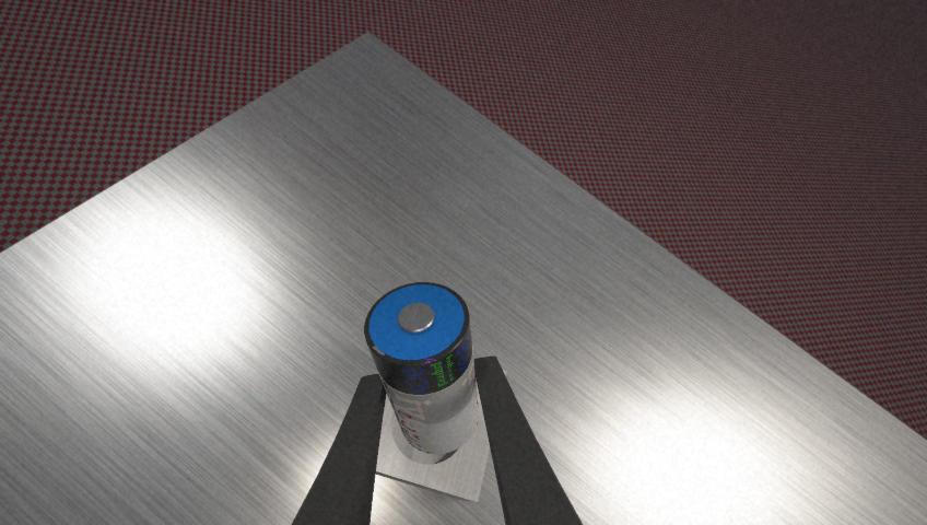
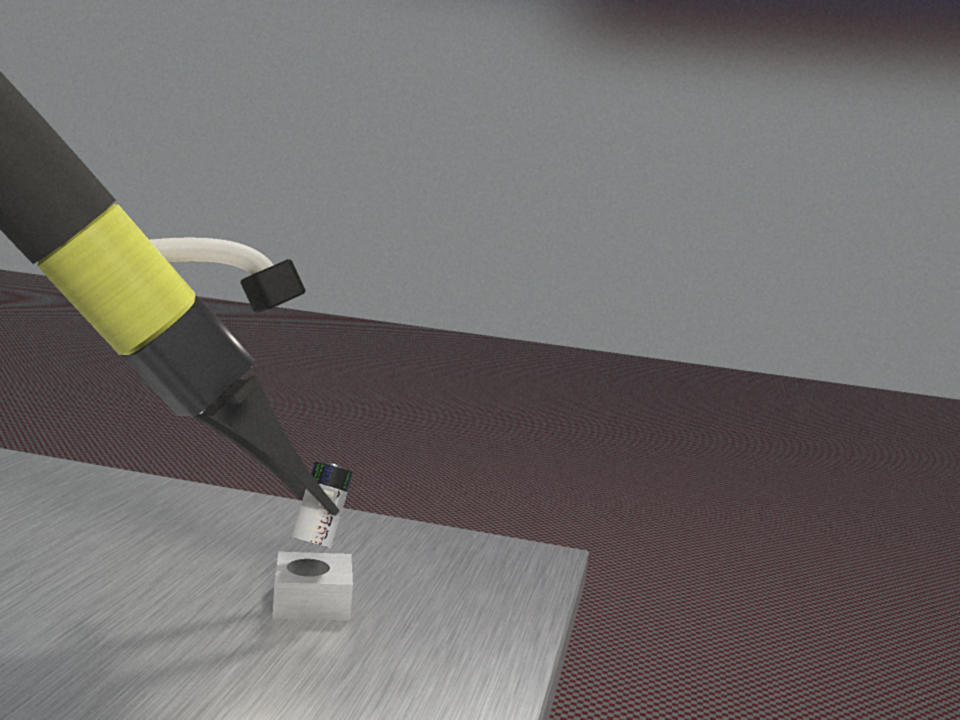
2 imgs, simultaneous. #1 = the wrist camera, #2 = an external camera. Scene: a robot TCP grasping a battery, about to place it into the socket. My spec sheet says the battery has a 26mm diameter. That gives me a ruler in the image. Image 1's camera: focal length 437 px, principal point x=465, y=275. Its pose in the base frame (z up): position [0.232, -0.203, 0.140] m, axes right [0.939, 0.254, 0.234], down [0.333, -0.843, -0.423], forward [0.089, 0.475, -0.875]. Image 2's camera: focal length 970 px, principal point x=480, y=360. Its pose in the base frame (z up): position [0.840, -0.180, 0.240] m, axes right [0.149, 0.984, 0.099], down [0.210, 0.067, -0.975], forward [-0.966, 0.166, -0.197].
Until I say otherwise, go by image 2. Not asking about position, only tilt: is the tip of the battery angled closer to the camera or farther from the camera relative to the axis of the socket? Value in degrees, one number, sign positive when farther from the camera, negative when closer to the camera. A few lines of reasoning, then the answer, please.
If it were straight, the battery would be seen about 67° from end-on
It's seen about 89° from end-on
Its back end leans 89 - 67 = 22° farther from the camera, so its tip points closer to the camera
=> -22
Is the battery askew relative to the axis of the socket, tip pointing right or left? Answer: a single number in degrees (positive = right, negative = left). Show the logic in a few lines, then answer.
Tip at x=311, y=542
50 mm back along its center line: x=334, y=466
If it were straight, that would be at x=316, y=467
The difference has a component of 18.0 px right
At about 1.59 px/mm, that's 18.0 / 1.59 = 11.3 mm
Its back end leans asin(11.3 / 50) = 13° that way, so its tip points left
=> -13
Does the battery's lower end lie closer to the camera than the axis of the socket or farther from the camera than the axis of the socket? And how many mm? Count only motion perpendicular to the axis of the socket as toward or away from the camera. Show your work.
Tip at x=311, y=542, socket at x=308, y=567
Gap along the axis ≈ 16.9 mm
Pushed straight in, it lands at x=309, y=567
Its miss has a component of 0.2 px closer to the camera
Scale that way ≈ 0.65 px/mm
Offset = 0.2 / 0.65 = 0.3 mm
=> Closer, 0.3 mm
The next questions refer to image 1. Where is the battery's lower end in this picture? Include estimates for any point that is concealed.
x=439, y=415
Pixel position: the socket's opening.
x=429, y=423
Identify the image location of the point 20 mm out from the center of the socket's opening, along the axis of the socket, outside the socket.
x=439, y=415
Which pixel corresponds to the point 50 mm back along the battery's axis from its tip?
x=416, y=319
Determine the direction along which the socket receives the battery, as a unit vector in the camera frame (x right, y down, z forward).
[-0.23, 0.42, 0.88]
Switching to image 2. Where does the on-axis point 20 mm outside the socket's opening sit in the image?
x=310, y=538
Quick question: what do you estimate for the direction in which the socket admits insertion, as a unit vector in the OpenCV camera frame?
[-0.10, 0.98, 0.20]
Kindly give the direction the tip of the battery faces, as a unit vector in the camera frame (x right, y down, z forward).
[-0.26, 0.94, -0.21]
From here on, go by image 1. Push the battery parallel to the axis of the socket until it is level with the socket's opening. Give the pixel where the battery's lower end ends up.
x=430, y=421
